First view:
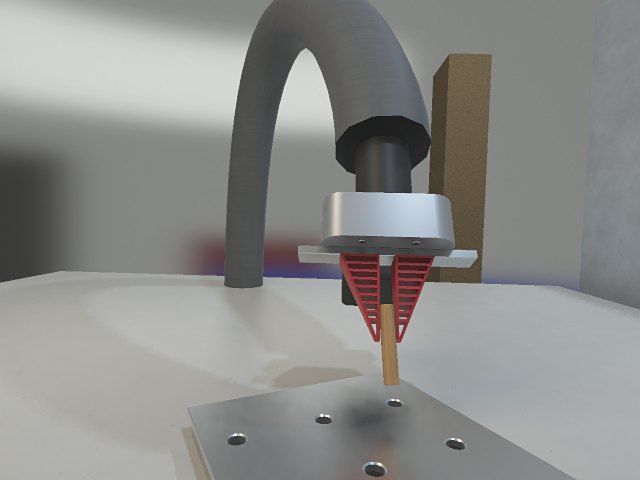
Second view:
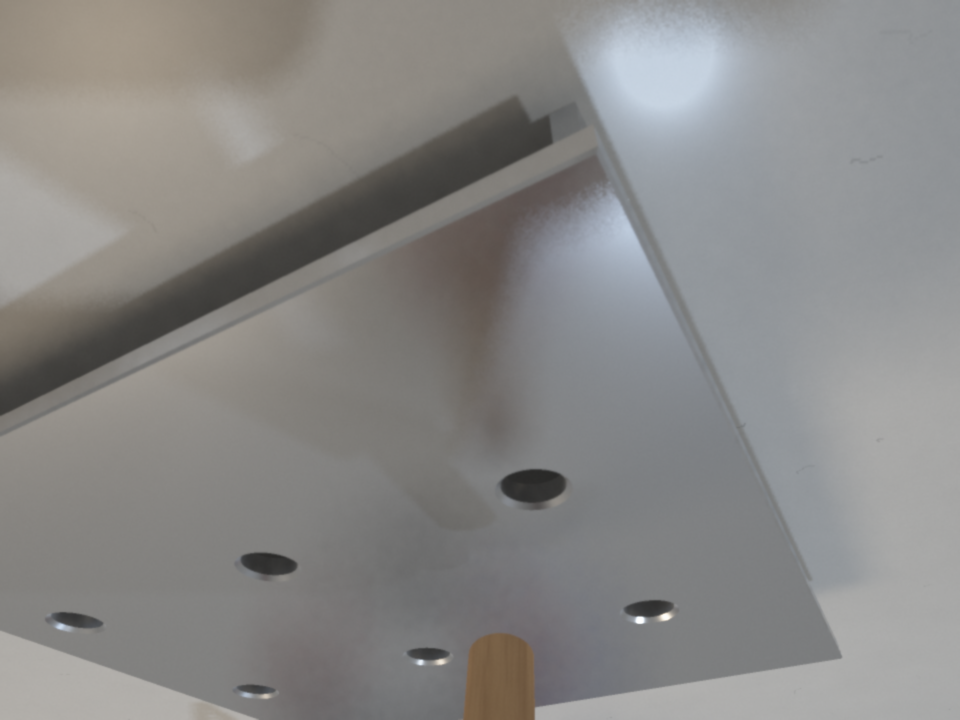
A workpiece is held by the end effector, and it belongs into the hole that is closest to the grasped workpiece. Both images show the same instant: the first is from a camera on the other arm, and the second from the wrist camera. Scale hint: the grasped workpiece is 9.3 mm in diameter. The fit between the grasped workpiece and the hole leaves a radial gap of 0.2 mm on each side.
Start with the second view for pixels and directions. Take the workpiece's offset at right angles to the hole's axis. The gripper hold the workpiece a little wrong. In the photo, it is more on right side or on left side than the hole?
Left side
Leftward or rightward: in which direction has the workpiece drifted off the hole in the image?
Leftward
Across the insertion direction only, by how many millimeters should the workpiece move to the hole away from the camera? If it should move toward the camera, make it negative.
-14.9 mm
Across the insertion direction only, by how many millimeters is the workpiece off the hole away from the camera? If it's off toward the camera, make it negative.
+14.9 mm
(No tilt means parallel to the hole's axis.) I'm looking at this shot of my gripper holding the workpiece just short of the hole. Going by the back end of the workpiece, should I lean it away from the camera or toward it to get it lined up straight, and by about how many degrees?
Away from the camera, 21°
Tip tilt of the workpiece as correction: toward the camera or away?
As correction, the tip should be tilted 21° toward the camera.
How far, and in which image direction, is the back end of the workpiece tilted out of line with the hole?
2° to the left
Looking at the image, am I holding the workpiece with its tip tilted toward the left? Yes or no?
No
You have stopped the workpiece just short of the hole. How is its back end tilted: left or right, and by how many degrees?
Left, 2°
